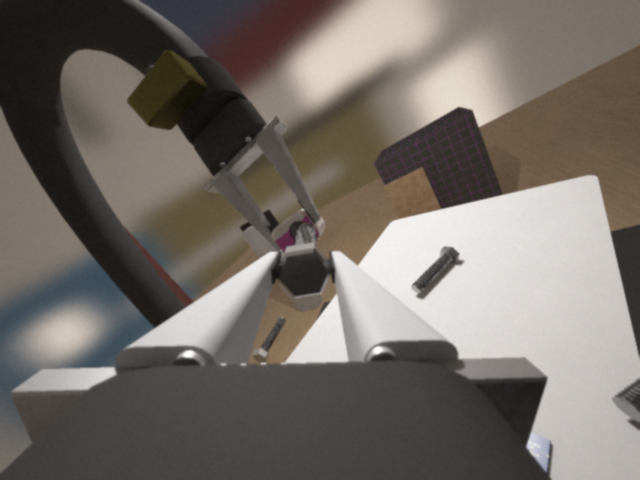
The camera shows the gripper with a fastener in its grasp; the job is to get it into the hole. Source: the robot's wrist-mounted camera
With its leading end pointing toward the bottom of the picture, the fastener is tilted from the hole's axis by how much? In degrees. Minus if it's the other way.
-3

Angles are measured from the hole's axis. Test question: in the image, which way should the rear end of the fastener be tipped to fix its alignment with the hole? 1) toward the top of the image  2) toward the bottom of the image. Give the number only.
1

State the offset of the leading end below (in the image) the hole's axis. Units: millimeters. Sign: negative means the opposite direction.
0.1

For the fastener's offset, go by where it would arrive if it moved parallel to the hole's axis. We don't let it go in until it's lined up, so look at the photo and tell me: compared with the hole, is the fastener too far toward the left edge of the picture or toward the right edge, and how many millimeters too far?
Toward the right edge, 7.0 mm

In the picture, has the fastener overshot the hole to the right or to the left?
It has overshot to the right.

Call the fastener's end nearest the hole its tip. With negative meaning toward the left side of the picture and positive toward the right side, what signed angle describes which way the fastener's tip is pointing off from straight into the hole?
-10°

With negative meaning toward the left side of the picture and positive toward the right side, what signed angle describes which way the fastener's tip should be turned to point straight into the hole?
+10°
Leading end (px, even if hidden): (306, 231)
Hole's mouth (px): (298, 230)
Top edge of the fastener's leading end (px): (306, 223)
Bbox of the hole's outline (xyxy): [288, 220, 308, 240]
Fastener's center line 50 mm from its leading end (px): (305, 250)
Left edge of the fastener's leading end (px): (297, 231)
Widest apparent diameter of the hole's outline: 21 px
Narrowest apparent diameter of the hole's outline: 20 px
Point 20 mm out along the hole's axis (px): (293, 235)
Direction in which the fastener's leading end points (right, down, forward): [-0.04, -0.28, 0.96]

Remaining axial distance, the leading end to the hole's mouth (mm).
Hard to tell at this size: probably 0 to 19 mm. A closer look would settle it.
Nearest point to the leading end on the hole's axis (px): (298, 231)
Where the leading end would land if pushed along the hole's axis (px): (306, 231)
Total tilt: 10°
